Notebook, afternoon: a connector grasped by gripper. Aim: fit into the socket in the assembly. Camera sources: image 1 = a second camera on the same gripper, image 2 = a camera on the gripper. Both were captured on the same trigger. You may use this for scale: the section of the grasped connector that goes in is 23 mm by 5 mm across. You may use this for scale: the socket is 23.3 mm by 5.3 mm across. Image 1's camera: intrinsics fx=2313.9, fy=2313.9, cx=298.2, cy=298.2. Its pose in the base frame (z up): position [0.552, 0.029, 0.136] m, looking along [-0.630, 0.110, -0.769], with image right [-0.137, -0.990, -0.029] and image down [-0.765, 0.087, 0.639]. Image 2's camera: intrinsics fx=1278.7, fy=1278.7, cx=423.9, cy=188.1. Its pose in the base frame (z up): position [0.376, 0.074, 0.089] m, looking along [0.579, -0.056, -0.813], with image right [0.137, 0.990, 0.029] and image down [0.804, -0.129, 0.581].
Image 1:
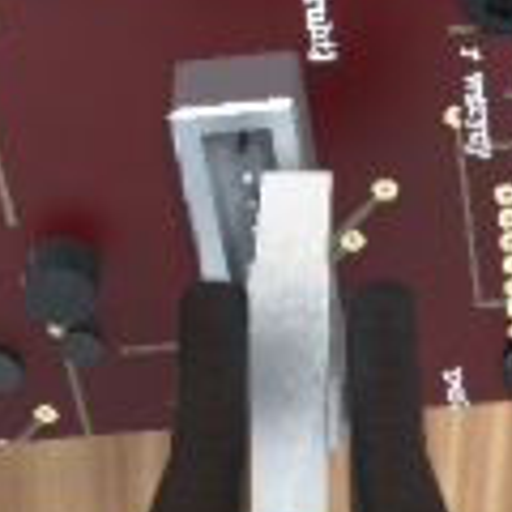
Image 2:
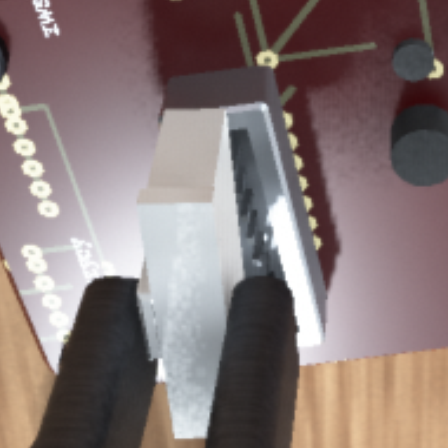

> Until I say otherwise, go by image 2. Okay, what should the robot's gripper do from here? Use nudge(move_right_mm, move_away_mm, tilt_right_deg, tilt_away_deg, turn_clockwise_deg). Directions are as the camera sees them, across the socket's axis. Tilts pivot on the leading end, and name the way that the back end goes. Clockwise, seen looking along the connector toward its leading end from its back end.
nudge(3.5, 2.3, -1, 0, -8)
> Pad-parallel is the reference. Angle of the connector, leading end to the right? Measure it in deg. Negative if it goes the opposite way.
-2.3
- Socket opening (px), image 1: (259, 254)
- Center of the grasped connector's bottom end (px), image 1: (296, 291)
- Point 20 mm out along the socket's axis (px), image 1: (246, 433)
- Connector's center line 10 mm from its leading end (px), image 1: (291, 377)
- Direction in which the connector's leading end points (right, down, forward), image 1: [0.04, -0.63, 0.77]
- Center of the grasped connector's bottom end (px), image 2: (209, 218)
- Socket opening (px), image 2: (246, 240)
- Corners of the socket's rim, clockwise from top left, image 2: (185, 136), (247, 127), (300, 333), (245, 339)
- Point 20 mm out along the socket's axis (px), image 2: (224, 400)
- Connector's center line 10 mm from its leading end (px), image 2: (197, 293)
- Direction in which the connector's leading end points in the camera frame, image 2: [-0.04, -0.59, 0.81]
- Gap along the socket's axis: 1 mm
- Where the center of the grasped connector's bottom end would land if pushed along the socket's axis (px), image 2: (210, 213)
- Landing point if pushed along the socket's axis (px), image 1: (297, 285)
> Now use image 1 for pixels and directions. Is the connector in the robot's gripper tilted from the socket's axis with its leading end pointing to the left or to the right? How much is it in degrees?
Right, 0.6°
